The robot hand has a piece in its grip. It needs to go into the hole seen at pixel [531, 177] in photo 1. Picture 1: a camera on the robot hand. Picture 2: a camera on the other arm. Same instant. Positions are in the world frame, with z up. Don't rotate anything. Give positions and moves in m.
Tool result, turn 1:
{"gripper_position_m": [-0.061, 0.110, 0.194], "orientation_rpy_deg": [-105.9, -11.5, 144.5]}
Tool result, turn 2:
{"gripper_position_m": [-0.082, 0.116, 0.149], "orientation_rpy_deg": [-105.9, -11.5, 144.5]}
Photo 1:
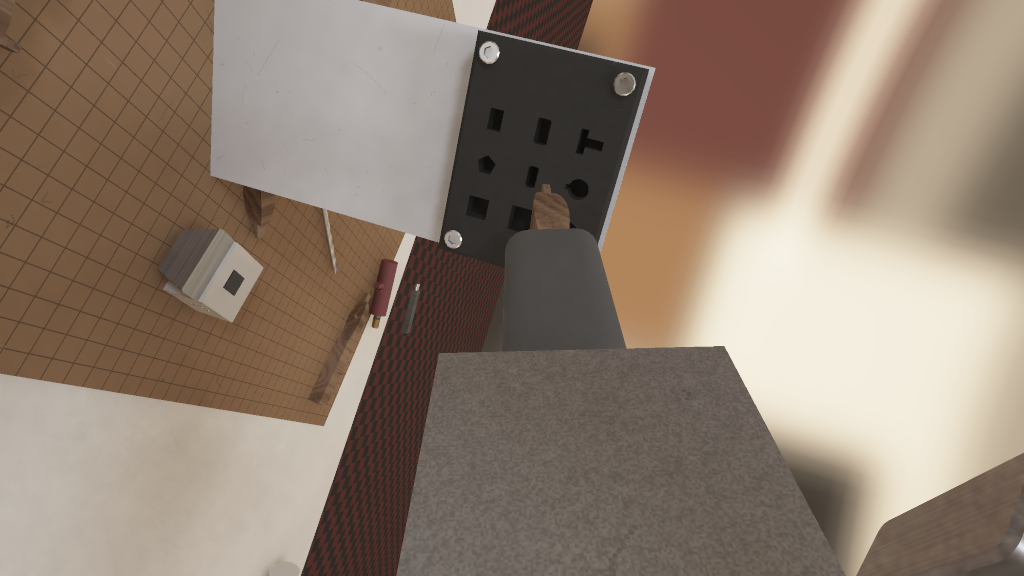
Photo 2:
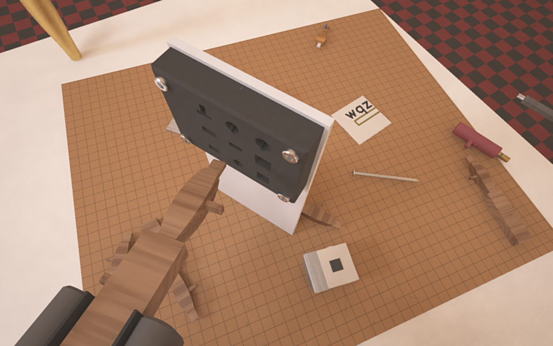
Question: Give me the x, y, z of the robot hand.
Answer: [-0.082, 0.116, 0.149]
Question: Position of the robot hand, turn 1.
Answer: [-0.061, 0.110, 0.194]
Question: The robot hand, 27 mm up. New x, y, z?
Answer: [-0.082, 0.116, 0.176]
